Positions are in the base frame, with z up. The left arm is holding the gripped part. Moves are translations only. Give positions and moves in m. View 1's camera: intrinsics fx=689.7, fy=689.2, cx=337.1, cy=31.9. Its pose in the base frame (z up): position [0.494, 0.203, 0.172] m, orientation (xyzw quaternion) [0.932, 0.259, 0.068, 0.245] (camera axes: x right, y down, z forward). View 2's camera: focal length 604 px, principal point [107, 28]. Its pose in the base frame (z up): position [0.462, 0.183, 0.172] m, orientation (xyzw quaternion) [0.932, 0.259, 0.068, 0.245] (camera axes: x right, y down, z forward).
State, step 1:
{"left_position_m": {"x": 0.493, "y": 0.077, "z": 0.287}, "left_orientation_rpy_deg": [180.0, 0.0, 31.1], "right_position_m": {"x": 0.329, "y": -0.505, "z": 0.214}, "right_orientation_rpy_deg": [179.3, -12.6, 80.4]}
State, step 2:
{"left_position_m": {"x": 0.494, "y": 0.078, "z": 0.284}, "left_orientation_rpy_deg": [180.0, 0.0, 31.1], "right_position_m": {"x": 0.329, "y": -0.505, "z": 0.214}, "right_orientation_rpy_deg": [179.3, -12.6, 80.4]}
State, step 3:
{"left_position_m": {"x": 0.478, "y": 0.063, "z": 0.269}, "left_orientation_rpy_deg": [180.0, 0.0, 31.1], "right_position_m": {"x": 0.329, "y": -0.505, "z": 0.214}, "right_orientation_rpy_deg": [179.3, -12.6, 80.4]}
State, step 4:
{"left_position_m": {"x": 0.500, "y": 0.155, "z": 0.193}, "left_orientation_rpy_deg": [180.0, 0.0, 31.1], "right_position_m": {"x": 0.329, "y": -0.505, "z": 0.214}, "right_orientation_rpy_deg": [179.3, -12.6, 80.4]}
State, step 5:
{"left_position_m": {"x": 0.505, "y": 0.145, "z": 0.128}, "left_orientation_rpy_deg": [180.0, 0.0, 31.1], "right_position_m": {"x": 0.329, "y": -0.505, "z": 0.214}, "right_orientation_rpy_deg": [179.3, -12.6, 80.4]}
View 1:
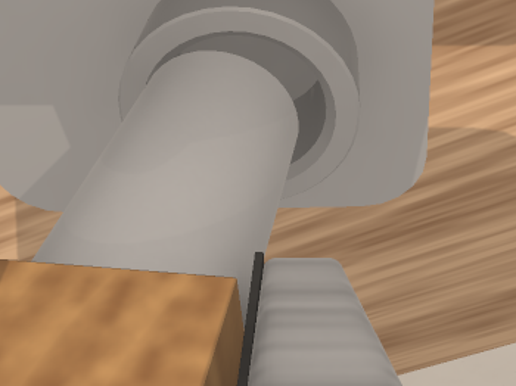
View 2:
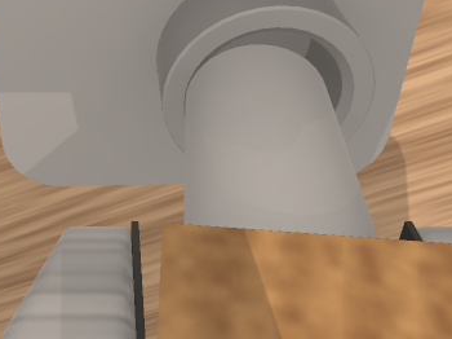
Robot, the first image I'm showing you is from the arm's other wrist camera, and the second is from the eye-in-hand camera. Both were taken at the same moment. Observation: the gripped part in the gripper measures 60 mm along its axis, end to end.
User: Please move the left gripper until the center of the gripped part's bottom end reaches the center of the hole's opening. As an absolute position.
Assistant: {"x": 0.507, "y": 0.146, "z": 0.127}

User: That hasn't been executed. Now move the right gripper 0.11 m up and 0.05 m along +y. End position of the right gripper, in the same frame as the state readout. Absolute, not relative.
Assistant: {"x": 0.329, "y": -0.455, "z": 0.324}
